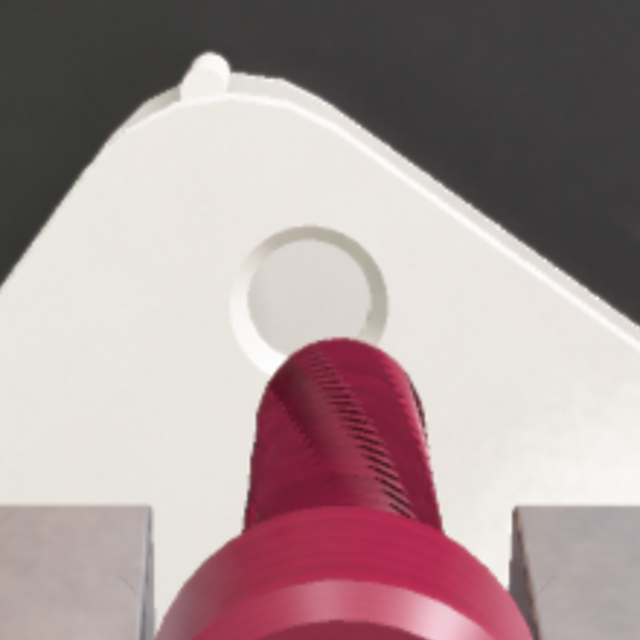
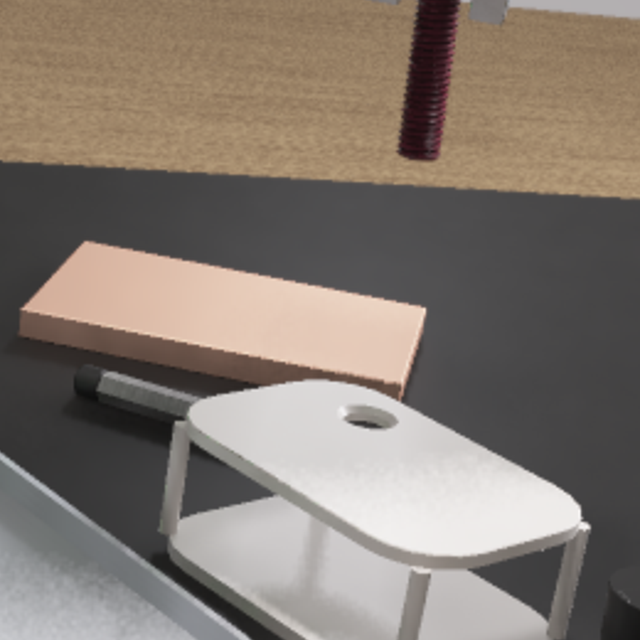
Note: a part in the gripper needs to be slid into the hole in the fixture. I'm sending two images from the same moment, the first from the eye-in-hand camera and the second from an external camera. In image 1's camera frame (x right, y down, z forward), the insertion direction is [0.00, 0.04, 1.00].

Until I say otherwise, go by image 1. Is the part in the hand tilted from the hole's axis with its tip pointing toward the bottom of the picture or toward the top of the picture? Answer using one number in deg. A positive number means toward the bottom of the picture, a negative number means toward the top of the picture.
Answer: -1.8

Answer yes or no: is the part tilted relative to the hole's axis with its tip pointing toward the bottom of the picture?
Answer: No
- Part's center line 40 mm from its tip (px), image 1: (343, 616)
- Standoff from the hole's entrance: 73.7 mm

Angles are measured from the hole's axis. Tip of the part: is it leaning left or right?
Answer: Right.

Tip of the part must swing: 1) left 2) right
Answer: 1
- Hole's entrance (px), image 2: (367, 417)
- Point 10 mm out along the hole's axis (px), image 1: (311, 322)
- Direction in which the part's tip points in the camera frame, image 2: [-0.10, 0.91, 0.40]

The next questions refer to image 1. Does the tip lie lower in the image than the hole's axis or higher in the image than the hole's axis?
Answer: Higher
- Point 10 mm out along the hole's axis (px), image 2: (373, 383)
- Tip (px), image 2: (418, 155)
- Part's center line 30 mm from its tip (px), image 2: (433, 43)
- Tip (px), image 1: (340, 417)
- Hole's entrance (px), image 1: (309, 305)
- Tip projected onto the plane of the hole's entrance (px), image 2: (371, 411)
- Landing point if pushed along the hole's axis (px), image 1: (311, 261)

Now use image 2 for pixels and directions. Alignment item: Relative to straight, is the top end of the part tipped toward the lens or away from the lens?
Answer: The top end is tipped 1.6° toward the lens.

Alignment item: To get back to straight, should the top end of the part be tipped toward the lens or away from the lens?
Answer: The top end should be tipped 1.6° away from the lens.
